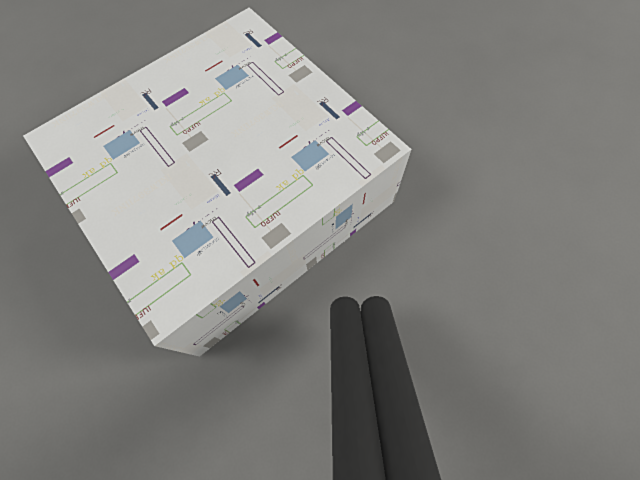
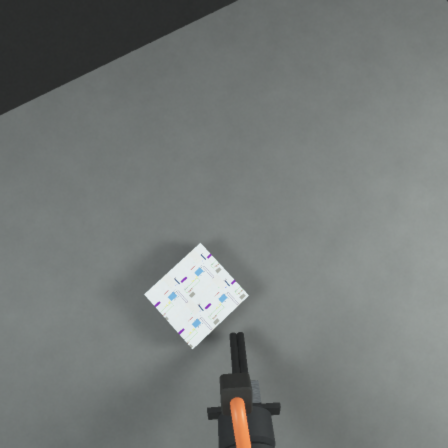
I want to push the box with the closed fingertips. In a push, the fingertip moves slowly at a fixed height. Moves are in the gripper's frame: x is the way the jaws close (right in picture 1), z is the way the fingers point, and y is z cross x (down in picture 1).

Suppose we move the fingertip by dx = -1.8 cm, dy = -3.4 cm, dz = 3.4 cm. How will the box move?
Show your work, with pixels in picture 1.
The push goes from (359, 316) to (309, 195).
In picture 1, it goes mostly up.
The center of mass is at (225, 171).
The push's line passes right of the center of mass.
Pushing up, right of the center of mass, turns it counterclockwise.
Answer: It slides, and turns counterclockwise by about 10° (seen from above).

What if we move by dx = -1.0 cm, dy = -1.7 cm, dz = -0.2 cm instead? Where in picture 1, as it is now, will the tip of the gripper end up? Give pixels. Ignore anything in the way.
(330, 275)

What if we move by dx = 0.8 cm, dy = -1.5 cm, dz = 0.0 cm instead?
(383, 278)
